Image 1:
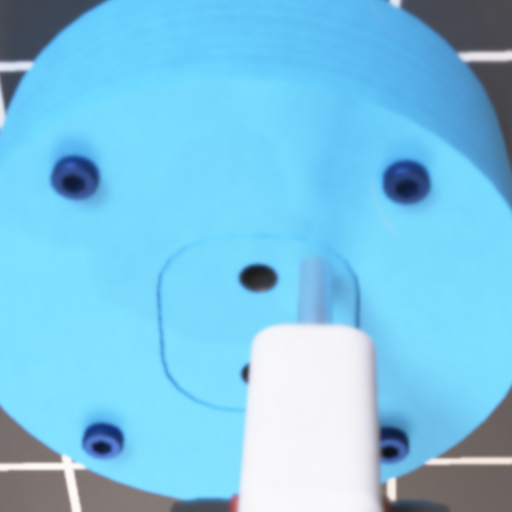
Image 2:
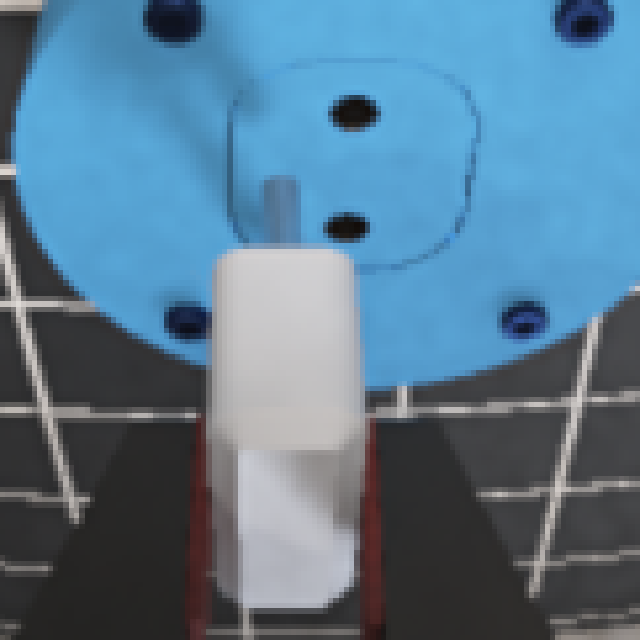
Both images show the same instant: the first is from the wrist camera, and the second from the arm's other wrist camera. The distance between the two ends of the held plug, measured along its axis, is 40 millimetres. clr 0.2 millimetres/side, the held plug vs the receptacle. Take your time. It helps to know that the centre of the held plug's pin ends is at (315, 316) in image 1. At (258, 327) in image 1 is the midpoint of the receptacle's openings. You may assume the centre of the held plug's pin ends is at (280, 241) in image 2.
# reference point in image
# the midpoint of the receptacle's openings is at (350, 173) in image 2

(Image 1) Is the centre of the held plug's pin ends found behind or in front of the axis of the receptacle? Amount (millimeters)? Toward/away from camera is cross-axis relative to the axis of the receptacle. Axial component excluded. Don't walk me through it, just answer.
In front, 7 mm

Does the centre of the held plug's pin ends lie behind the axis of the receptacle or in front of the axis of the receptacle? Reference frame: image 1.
In front

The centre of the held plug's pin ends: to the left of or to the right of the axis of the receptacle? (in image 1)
Right

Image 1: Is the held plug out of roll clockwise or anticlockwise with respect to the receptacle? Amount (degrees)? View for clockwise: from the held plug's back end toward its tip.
0°
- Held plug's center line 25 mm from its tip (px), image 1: (311, 492)
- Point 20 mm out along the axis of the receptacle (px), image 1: (251, 456)
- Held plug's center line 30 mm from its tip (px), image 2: (284, 454)
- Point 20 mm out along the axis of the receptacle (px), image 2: (356, 306)
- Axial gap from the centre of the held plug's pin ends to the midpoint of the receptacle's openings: 4 mm
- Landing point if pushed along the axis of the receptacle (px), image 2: (281, 214)
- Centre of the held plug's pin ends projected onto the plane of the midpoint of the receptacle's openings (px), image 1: (315, 291)

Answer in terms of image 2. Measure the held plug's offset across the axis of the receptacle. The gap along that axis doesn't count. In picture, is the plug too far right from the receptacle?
No

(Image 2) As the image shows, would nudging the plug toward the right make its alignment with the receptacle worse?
No

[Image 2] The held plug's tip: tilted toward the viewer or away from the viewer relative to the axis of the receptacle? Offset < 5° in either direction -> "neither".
neither
